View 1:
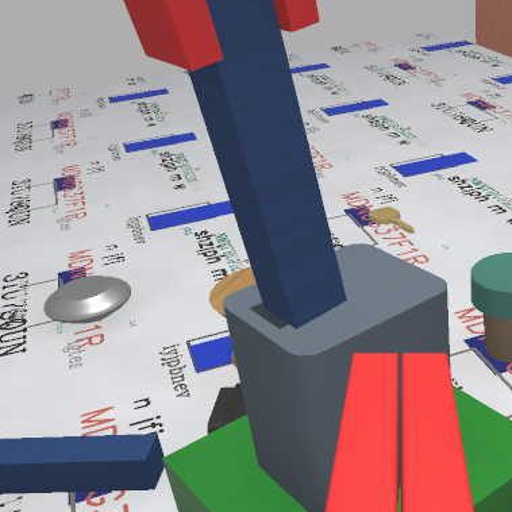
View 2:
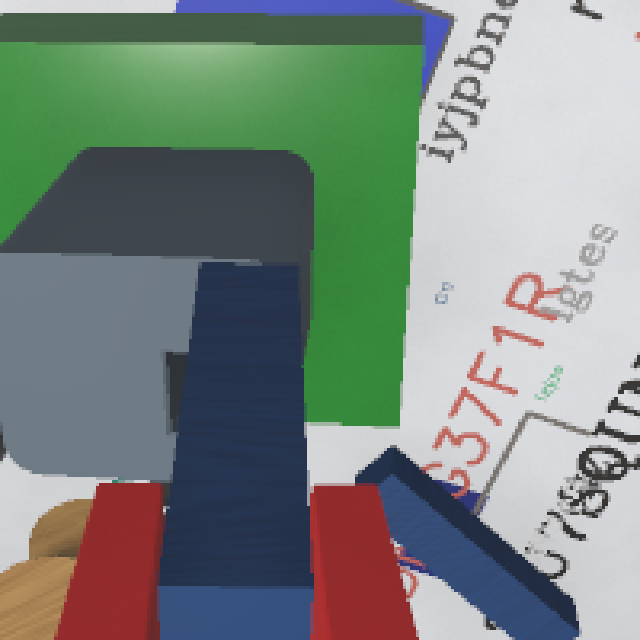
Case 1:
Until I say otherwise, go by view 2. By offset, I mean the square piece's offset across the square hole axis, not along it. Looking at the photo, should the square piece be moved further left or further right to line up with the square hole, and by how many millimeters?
Further left, 1.6 mm

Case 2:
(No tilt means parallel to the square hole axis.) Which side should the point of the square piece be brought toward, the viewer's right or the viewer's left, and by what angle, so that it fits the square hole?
The viewer's right, 6°

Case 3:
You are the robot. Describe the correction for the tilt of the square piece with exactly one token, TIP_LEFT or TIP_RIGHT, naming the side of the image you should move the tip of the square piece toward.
TIP_RIGHT

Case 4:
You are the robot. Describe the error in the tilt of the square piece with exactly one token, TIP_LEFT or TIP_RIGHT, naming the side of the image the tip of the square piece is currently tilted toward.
TIP_LEFT

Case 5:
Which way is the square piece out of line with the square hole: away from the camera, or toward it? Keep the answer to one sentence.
It is out of line toward the camera.

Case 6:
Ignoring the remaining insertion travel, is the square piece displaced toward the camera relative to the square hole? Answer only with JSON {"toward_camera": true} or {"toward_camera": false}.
{"toward_camera": true}
